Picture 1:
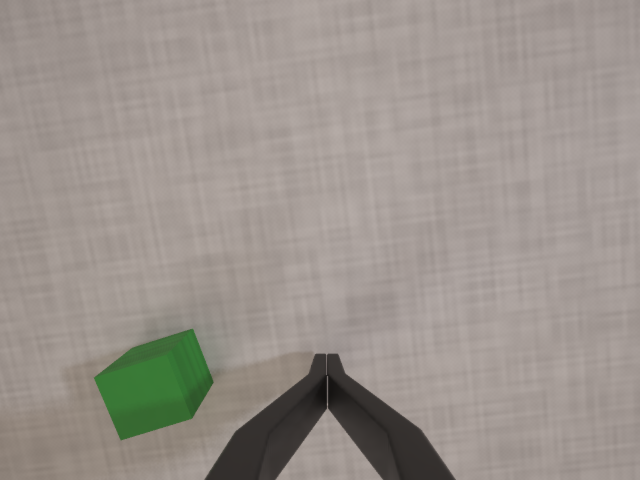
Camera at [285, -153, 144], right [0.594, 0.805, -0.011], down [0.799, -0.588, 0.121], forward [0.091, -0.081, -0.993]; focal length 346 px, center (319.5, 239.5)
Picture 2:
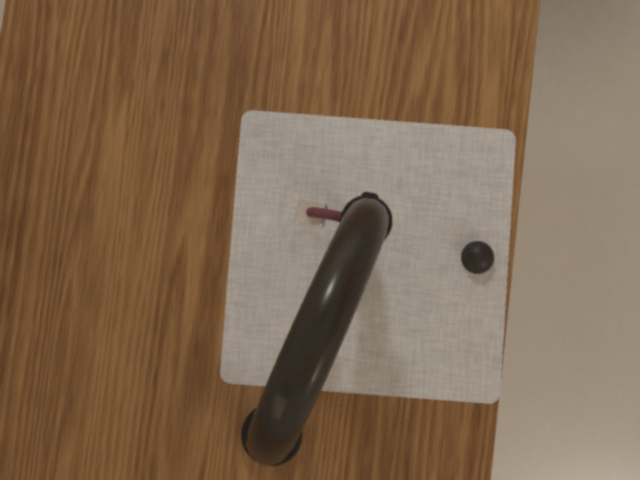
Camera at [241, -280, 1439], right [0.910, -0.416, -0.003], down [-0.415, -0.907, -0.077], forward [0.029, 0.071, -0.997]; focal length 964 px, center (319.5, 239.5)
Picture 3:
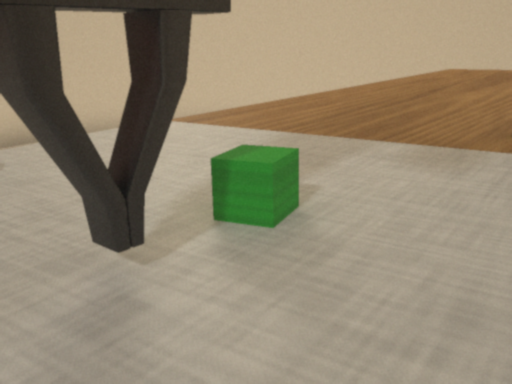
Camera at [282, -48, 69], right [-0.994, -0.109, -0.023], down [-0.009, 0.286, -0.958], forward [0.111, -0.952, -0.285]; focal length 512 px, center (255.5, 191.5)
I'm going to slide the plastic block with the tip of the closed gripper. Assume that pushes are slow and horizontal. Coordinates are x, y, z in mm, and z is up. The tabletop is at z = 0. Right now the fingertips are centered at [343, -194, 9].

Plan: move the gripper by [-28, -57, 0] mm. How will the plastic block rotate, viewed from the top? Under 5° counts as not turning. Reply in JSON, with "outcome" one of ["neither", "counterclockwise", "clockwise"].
{"outcome": "clockwise"}

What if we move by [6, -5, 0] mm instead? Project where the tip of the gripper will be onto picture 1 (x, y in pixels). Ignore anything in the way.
[325, 387]

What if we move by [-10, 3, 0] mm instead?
[318, 348]
